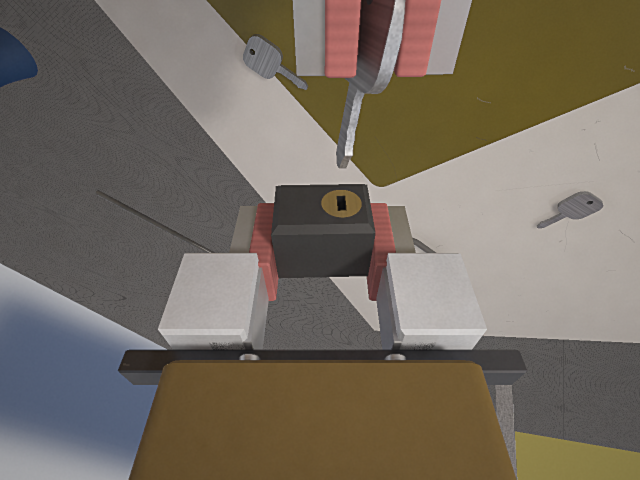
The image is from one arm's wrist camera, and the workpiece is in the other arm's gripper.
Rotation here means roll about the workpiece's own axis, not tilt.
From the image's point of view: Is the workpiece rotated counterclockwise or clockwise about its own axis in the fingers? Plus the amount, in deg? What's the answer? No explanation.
counterclockwise, 17°

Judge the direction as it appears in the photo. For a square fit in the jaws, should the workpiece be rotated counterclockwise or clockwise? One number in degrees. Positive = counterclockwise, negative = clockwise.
-17
